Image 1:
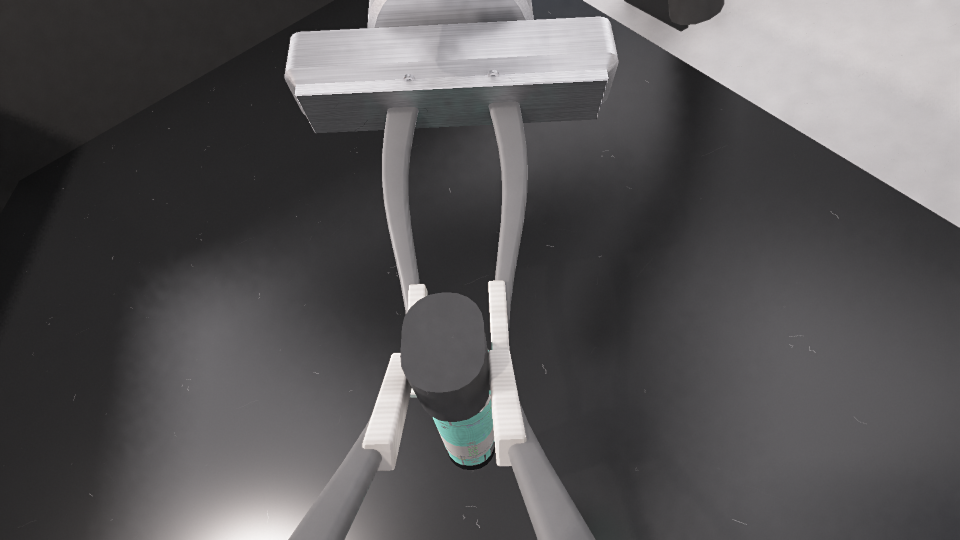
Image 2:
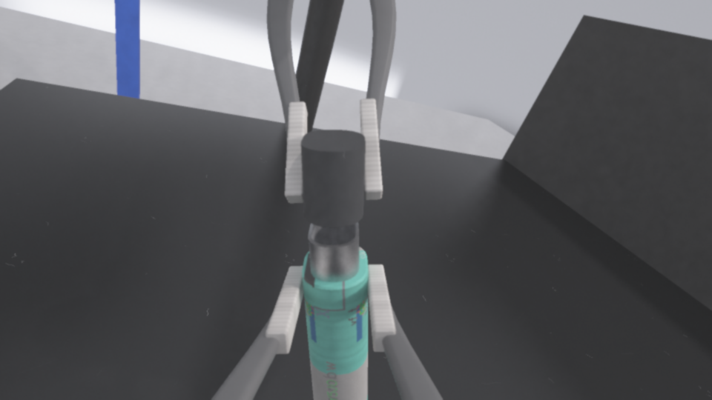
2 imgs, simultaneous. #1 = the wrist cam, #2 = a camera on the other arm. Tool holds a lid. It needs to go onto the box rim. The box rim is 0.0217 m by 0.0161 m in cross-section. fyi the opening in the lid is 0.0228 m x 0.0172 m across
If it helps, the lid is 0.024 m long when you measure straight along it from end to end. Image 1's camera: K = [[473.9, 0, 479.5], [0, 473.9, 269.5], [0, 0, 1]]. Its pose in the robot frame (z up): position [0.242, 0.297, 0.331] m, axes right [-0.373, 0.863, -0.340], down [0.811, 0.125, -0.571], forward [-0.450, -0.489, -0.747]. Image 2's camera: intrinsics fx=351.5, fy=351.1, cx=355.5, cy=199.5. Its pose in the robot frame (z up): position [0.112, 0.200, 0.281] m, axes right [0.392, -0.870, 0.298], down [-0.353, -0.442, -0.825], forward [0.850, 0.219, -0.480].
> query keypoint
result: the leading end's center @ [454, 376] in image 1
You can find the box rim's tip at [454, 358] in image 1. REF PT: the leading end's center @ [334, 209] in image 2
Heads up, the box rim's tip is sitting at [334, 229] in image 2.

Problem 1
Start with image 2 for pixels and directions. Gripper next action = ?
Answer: Move the lid 6.7 mm closer to the camera. Then push it straight on.
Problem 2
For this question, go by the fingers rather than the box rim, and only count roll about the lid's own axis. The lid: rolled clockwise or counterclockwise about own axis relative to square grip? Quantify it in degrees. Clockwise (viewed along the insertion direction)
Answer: 0°
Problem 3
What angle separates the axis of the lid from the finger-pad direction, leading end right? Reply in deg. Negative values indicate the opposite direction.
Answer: -4
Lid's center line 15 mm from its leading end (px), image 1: [447, 355]
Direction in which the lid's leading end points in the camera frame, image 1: [0.07, 0.54, 0.84]
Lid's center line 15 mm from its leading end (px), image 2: [333, 167]
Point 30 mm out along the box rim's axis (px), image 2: [330, 139]
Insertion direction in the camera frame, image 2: [0.01, 0.91, 0.42]
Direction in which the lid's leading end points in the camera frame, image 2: [-0.02, 0.91, 0.42]
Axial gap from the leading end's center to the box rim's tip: 3.9 mm
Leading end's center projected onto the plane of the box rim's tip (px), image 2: [334, 219]
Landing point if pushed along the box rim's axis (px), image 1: [455, 380]
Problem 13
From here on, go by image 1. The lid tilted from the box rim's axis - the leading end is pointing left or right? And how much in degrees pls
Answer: 2° right
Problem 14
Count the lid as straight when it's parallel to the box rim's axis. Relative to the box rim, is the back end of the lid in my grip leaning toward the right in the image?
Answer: No
